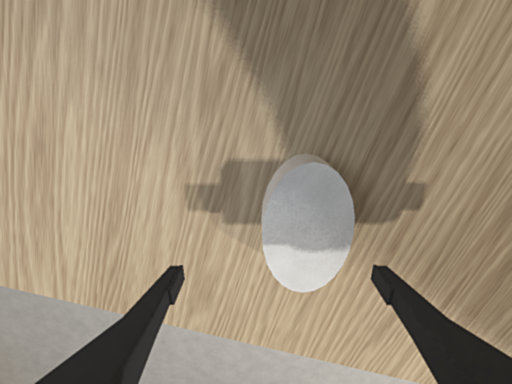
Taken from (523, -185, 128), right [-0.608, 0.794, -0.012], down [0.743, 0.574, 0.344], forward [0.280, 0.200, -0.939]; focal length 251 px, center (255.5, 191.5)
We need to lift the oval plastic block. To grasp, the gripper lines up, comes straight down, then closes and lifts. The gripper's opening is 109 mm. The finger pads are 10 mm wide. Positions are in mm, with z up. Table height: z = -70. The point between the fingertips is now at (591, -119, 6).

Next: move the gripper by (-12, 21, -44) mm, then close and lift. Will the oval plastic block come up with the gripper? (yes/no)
no

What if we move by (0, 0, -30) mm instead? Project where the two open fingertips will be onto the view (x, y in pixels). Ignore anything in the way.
(196, 244) and (353, 244)

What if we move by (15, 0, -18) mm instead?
(179, 269) and (343, 269)
